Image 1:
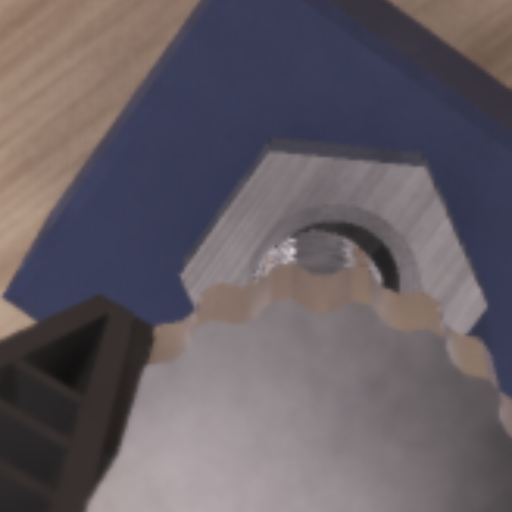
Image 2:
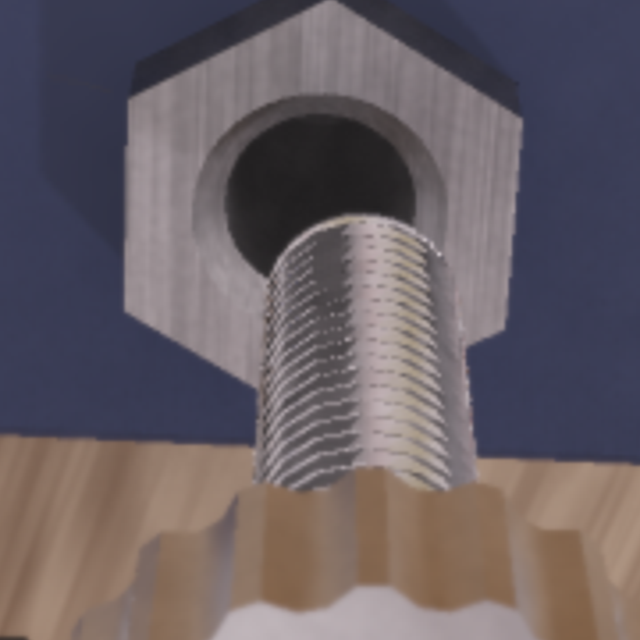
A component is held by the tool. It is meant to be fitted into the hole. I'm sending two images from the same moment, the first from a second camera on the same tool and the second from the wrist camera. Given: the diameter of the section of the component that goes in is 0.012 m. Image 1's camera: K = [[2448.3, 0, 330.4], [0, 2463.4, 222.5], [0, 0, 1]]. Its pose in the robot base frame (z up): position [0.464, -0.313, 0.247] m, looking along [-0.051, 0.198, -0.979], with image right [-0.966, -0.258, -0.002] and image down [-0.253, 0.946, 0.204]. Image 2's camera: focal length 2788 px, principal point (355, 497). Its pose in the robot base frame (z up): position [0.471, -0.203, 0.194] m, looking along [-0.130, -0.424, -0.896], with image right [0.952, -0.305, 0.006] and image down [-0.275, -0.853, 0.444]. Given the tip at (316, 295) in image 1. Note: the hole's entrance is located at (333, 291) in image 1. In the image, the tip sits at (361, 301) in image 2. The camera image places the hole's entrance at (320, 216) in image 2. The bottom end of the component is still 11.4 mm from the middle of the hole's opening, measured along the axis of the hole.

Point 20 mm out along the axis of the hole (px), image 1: (333, 346)
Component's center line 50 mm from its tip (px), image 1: (312, 463)
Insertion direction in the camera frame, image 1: [0.00, -0.20, 0.98]
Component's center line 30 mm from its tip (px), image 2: (366, 529)
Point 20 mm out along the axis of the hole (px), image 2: (318, 339)
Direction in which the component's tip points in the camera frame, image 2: [-0.01, -0.45, 0.89]
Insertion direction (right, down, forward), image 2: [-0.01, -0.44, 0.90]
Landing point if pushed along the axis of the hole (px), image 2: (359, 233)
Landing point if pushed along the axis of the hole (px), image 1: (317, 266)

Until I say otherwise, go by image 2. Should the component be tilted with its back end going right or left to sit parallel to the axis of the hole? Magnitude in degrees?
0°

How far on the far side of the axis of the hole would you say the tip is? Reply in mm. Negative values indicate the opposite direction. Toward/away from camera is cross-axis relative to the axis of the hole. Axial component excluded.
1.2

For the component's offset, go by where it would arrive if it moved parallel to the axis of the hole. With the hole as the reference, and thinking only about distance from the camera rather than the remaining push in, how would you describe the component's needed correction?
Closer to the camera

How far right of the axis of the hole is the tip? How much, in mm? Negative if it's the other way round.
2.5

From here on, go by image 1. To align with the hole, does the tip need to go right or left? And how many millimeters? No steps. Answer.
Right, 1.5 mm

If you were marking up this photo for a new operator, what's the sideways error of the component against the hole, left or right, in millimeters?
Left, 1.5 mm
